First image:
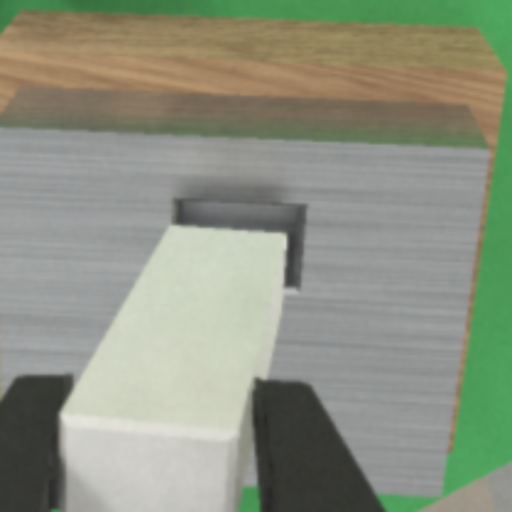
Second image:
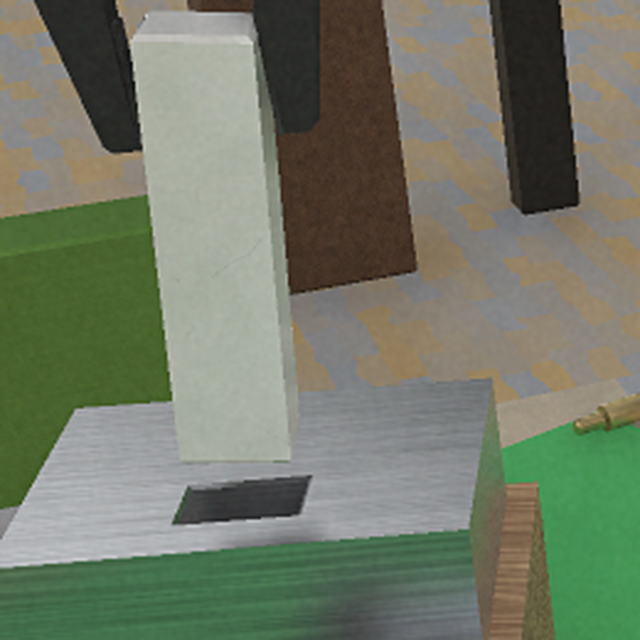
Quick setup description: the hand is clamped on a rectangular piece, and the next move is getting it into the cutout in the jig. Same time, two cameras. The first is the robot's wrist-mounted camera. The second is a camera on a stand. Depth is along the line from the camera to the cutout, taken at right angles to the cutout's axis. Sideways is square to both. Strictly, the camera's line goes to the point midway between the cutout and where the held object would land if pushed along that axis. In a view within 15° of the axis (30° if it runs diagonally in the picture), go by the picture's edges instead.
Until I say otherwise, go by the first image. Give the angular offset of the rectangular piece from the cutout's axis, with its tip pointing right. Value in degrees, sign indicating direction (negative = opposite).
+5
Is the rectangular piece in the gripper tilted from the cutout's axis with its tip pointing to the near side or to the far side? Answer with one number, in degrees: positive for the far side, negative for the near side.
+5
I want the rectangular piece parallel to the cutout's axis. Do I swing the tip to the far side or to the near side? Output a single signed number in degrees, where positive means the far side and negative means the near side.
-5
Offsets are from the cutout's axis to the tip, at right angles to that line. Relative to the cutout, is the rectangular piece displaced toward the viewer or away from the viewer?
Toward the viewer
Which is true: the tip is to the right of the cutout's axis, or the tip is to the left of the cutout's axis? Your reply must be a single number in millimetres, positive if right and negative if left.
-2
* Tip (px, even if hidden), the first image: [226, 266]
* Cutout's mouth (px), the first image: [237, 246]
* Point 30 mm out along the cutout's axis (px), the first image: [233, 301]
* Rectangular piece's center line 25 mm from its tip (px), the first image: [212, 302]
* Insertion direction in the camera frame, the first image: [0.08, -0.45, 0.89]
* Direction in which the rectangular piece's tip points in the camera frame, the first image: [0.16, -0.36, 0.92]
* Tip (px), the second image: [241, 447]
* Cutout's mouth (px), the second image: [243, 500]
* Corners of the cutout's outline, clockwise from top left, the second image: [191, 486], [308, 477], [296, 513], [175, 523]
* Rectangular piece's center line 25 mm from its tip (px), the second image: [232, 352]
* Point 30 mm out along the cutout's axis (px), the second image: [223, 383]
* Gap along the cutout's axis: 14 mm
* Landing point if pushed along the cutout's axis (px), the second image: [251, 501]
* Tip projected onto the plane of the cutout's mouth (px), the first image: [228, 241]
